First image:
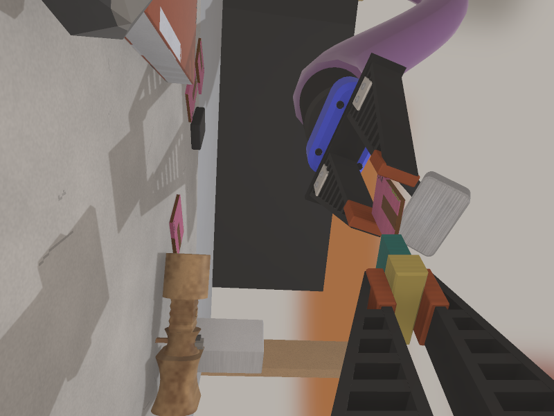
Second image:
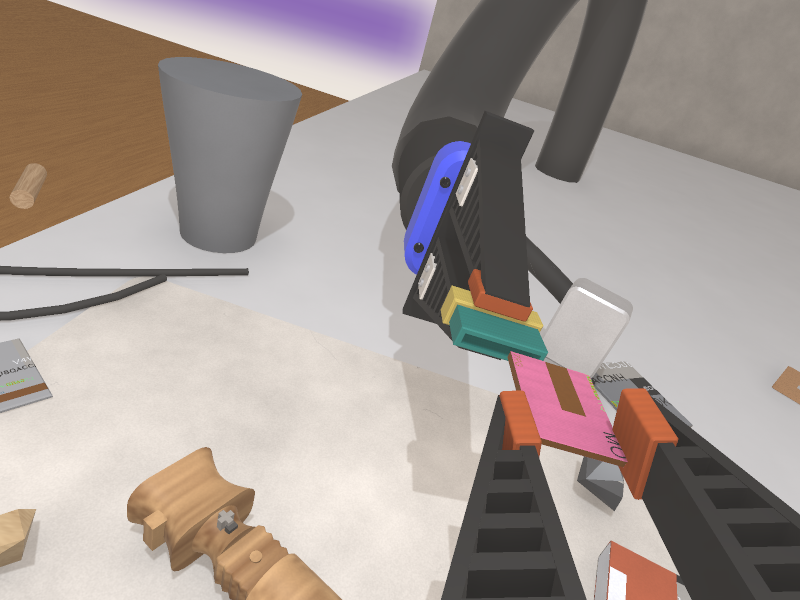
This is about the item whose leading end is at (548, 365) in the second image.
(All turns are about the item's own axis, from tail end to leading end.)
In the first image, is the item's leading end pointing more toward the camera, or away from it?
toward
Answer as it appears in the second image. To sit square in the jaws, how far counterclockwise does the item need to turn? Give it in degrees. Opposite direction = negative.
19.8
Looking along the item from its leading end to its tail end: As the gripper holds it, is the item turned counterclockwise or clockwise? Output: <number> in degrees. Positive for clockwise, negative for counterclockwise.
-19.8
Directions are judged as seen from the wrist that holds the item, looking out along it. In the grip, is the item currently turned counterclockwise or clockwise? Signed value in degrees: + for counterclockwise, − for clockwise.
-19.8
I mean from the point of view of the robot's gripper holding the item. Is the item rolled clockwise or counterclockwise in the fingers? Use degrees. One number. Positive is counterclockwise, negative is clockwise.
-19.8
